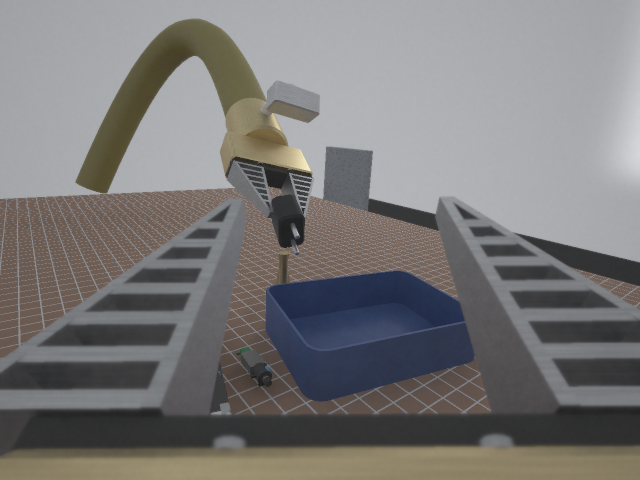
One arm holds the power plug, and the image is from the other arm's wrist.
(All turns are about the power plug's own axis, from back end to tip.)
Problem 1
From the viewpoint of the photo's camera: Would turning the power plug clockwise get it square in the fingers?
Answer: yes

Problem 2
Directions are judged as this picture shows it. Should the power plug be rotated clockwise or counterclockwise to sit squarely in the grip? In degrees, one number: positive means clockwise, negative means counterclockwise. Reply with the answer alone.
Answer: 22

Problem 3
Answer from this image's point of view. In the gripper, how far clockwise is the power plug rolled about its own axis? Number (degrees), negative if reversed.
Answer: -22
